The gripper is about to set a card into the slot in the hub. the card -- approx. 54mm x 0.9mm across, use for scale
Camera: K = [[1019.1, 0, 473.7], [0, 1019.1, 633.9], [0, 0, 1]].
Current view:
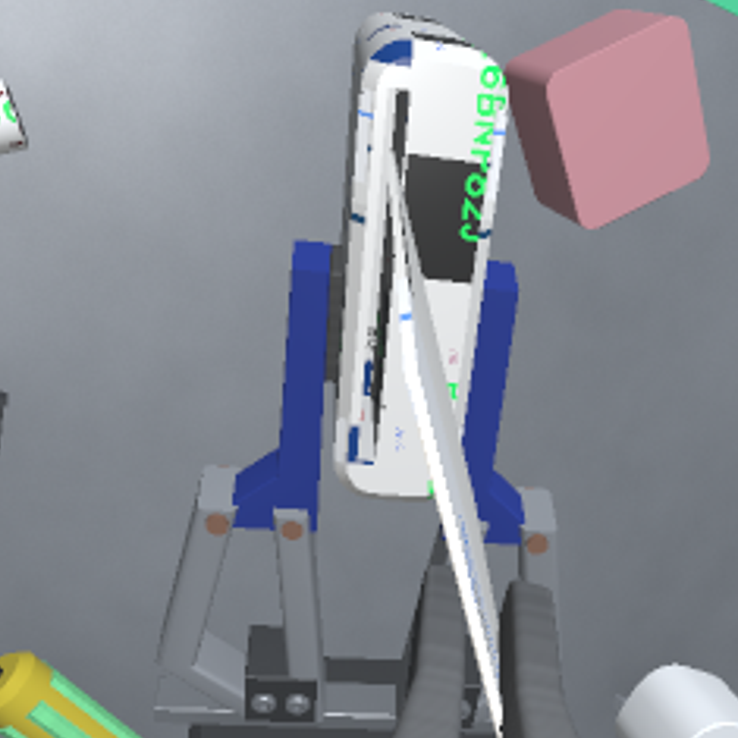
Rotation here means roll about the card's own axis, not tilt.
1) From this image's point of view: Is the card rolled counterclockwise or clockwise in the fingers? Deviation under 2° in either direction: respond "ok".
counterclockwise
